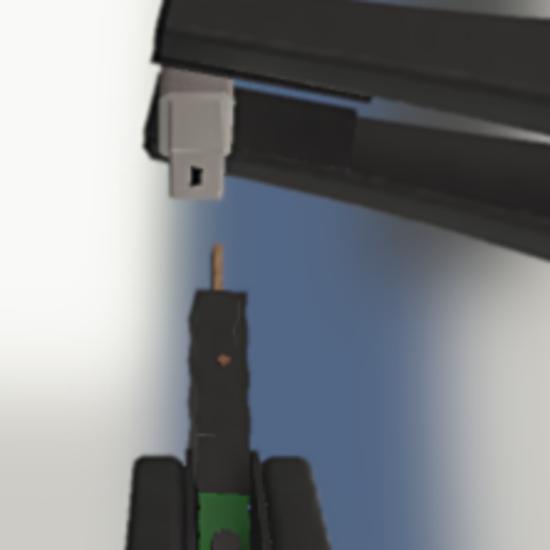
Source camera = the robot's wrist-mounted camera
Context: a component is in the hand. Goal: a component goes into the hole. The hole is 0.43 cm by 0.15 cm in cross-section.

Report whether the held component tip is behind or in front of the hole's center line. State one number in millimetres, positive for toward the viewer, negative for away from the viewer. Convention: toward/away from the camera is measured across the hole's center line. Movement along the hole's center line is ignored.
-4.1
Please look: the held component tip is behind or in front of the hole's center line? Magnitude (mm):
Behind, 4.1 mm
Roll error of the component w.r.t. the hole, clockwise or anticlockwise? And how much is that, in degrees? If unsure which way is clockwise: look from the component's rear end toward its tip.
Hard to tell from this view: somewhere between 15 degrees clockwise and 16 degrees anticlockwise. I'd look again from closer, or from another side.
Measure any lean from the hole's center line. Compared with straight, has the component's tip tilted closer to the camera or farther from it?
Closer to the camera.
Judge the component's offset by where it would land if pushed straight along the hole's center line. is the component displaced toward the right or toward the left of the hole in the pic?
toward the right
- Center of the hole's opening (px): (196, 176)
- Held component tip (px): (216, 249)
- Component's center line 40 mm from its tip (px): (219, 526)
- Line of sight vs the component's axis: 58 degrees
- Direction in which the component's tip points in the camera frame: [0.02, -0.84, 0.54]
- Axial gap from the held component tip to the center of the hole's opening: 10.2 mm
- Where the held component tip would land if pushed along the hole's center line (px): (215, 195)
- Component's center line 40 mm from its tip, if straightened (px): (222, 509)
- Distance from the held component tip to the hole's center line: 4.9 mm
